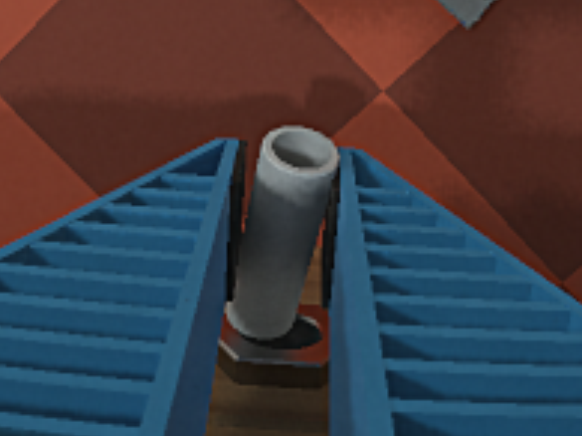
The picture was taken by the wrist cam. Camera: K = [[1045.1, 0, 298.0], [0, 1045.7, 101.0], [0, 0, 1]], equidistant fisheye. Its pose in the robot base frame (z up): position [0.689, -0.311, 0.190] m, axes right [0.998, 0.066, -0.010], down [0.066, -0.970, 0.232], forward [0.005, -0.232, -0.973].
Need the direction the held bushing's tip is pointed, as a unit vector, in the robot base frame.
[-0.14, -0.92, -0.36]
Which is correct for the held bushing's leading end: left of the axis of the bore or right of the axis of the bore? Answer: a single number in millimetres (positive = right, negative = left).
-3
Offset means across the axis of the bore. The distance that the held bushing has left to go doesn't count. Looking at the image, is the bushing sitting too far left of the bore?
Yes
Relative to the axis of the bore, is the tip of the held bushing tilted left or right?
left
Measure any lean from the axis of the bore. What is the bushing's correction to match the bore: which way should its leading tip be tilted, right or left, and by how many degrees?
Right, 7.5 degrees
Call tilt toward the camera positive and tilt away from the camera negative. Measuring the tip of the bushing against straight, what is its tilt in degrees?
-21.5°
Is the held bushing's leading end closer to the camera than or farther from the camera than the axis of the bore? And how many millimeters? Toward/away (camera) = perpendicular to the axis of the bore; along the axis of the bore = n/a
1 mm farther
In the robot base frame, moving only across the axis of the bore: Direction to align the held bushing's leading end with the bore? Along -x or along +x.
+x
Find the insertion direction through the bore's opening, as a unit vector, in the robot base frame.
[-0.01, -1.00, 0.00]
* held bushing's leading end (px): (260, 312)
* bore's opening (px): (280, 329)
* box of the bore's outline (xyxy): [239, 312, 321, 348]
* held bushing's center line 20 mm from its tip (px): (285, 214)
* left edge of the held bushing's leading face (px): (225, 307)
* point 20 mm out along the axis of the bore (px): (289, 203)
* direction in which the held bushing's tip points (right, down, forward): [-0.19, 0.80, 0.57]
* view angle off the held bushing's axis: 43.8°
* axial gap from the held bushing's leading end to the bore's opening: 2 mm
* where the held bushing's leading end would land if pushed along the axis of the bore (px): (259, 325)
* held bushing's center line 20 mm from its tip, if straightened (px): (268, 186)
